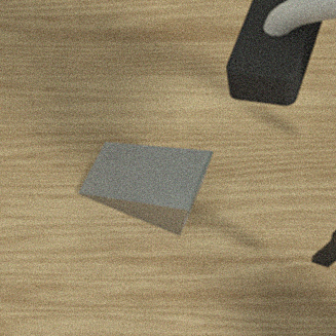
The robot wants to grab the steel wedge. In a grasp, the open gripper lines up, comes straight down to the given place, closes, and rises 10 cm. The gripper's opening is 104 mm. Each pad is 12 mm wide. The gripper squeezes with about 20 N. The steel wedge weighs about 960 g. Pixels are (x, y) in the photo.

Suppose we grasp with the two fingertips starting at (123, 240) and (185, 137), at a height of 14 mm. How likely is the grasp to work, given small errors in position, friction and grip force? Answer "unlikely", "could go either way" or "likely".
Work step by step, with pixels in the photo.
Way in: clear.
The fingers overlap it by 24 mm from their tips.
Width at the pads: 52 mm
Once gripped, the pads press on it about 5° from head-on.
Weight: about 960 g
Center of mass: (157, 184), 2 mm horizontally from the middle of where it's gripped
The pads can hold that.
Answer: likely
